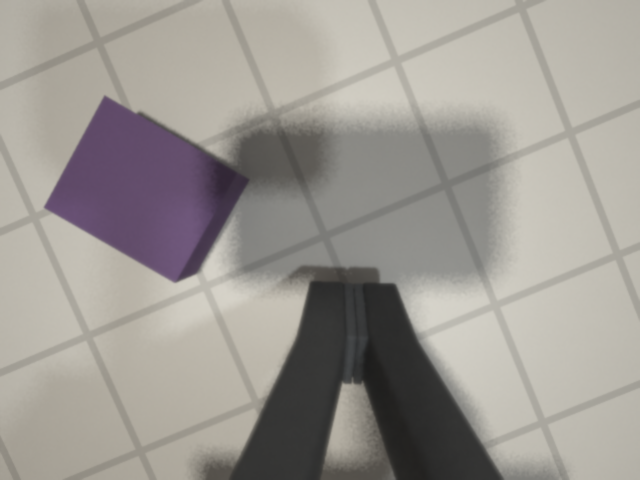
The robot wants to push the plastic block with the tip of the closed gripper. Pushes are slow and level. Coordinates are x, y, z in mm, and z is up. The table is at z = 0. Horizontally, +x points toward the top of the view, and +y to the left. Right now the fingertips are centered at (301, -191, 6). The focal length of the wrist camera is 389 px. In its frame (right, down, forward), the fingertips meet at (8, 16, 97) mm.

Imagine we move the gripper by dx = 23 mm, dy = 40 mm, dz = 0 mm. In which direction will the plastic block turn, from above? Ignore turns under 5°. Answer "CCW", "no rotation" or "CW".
no rotation

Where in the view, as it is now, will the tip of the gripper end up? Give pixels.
(191, 214)

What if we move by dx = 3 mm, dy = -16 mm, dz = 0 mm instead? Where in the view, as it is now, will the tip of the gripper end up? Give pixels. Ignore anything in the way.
(413, 293)
